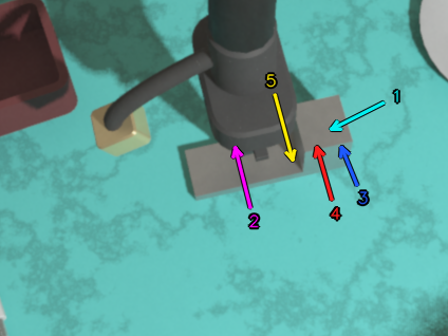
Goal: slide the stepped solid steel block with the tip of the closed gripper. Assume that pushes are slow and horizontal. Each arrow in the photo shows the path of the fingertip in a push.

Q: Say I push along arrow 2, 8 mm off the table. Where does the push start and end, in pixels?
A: From [250, 207] to [235, 147]

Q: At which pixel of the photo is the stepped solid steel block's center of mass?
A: [296, 144]

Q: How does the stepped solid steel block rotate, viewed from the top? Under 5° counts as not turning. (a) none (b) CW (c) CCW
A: b
